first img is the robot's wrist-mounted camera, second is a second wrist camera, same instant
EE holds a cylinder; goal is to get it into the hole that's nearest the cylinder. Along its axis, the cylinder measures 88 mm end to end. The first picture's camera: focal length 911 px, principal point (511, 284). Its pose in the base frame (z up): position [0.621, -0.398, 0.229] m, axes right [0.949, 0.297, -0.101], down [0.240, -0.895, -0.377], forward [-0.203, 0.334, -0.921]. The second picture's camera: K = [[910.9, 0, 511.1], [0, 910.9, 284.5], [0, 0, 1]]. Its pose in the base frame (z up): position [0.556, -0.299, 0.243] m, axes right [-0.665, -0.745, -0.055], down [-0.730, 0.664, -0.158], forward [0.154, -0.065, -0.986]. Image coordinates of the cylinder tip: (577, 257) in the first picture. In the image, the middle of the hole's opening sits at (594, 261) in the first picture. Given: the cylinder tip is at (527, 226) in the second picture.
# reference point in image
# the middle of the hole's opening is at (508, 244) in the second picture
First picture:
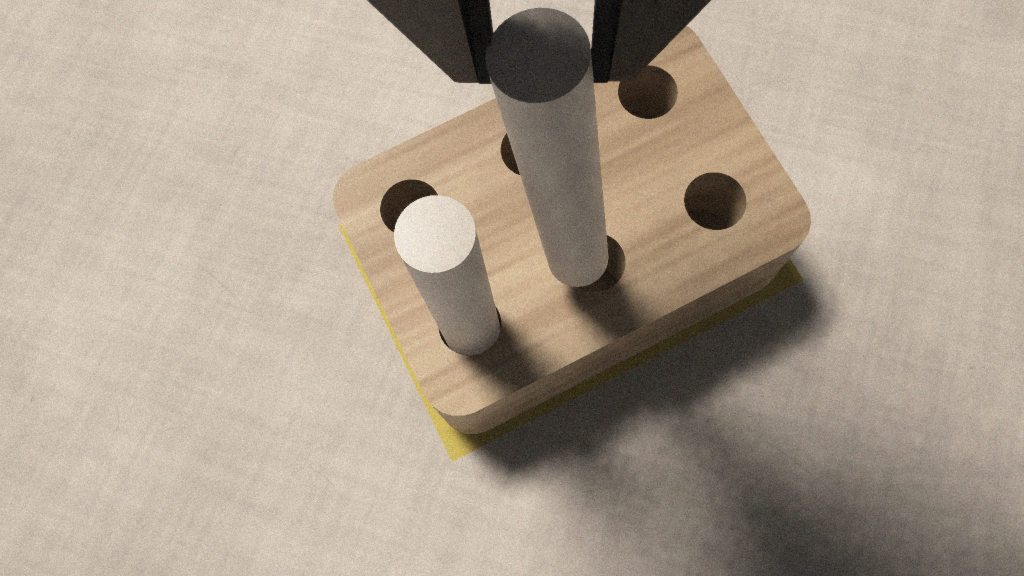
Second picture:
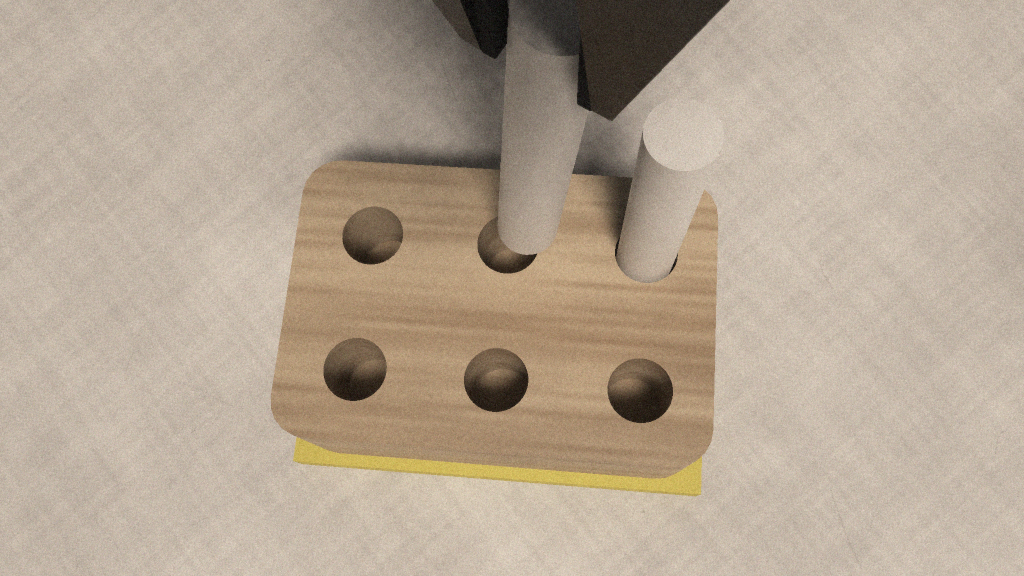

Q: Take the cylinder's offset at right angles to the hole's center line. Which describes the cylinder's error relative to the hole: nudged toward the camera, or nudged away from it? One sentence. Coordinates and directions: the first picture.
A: It's nudged toward the camera.
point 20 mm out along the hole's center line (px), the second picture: (503, 213)
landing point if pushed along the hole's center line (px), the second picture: (528, 243)
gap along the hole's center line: 11.7 mm

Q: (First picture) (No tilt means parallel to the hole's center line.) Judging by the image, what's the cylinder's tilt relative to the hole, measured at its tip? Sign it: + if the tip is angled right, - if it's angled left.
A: 4.5°

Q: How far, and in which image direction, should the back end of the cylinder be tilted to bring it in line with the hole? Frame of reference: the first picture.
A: 4.5° to the right
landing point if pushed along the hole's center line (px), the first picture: (576, 273)
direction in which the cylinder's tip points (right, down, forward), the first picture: [0.13, 0.26, 0.96]

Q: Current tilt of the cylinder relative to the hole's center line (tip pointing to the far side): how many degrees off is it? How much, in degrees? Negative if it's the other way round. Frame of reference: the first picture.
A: +1.4
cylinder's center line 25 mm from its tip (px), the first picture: (570, 219)
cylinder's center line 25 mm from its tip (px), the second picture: (533, 185)
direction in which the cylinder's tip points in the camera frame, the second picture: [-0.03, 0.25, 0.97]

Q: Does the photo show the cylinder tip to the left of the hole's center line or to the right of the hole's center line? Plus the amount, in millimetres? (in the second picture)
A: 4.8 mm right

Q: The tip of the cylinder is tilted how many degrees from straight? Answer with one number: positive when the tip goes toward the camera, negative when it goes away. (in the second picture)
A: -2.2°

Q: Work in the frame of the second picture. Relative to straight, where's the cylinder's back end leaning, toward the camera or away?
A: It's leaning toward the camera.
